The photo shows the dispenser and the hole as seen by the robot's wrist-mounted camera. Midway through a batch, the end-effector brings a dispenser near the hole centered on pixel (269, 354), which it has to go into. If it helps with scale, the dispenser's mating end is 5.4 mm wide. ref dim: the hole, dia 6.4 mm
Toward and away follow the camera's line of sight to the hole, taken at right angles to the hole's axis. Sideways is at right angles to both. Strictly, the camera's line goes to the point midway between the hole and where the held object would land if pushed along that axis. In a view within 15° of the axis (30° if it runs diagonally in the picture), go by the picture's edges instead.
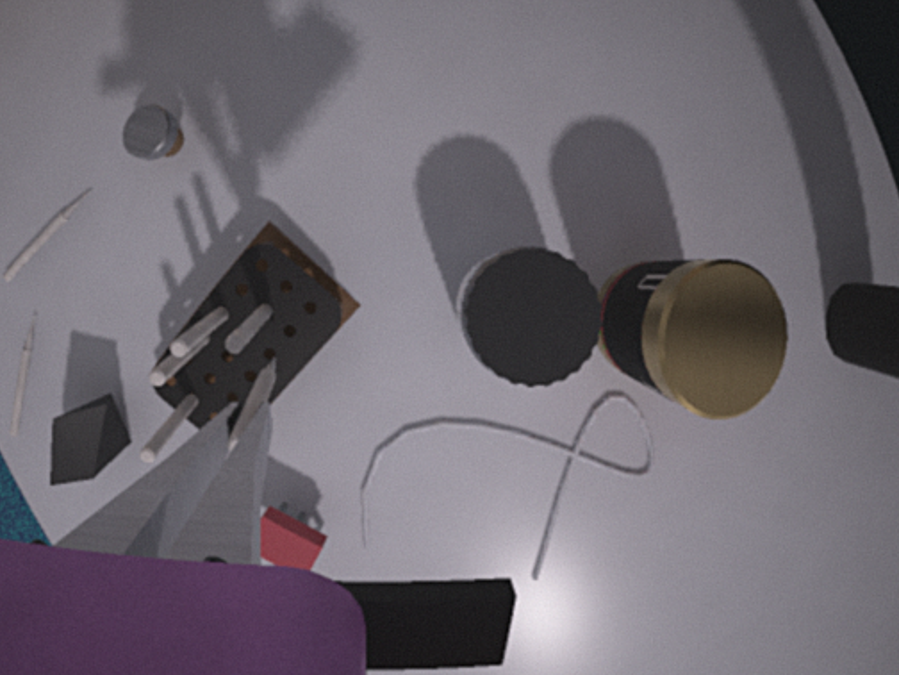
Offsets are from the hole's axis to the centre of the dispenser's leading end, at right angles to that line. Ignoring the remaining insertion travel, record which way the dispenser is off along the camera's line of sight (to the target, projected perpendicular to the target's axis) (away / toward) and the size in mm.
Toward, 6.6 mm
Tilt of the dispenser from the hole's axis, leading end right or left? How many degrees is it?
2 degrees left
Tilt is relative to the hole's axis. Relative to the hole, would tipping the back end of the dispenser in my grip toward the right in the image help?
No
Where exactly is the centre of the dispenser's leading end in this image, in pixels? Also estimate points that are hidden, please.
(275, 359)
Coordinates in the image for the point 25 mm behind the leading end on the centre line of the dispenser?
(267, 376)
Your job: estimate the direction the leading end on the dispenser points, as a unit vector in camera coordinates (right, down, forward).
[-0.05, -0.36, 0.93]
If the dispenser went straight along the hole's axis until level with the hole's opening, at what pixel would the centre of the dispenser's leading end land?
(282, 346)
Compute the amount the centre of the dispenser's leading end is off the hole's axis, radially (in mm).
7.5
